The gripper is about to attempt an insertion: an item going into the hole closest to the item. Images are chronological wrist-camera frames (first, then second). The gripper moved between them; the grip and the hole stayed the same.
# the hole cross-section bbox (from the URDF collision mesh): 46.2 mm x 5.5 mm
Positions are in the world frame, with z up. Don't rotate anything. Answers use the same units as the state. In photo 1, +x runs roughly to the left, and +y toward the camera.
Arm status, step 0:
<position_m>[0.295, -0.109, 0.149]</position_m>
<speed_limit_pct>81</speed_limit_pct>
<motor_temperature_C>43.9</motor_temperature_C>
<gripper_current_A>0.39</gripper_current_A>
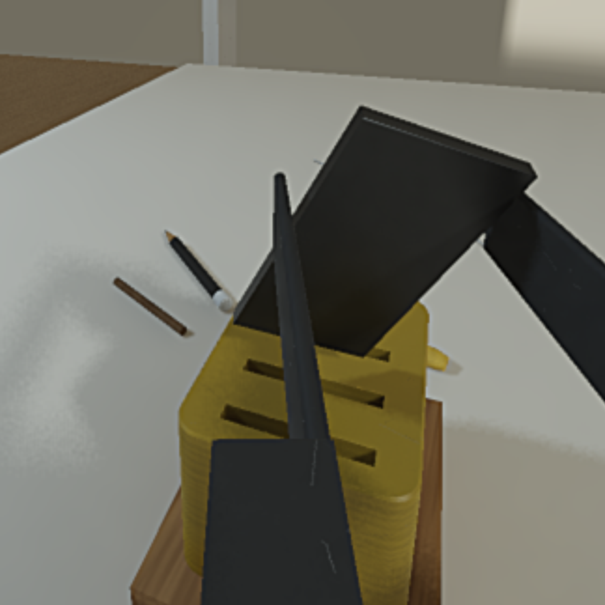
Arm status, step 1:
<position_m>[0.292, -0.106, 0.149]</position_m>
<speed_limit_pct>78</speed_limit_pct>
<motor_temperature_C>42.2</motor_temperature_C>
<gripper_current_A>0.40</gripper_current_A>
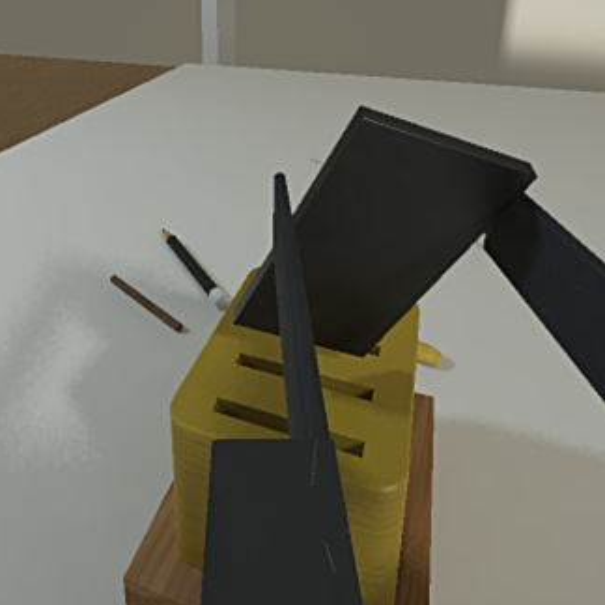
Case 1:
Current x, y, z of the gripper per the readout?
[0.292, -0.106, 0.149]
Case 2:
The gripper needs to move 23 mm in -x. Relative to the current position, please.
[-0.023, 0.000, 0.000]
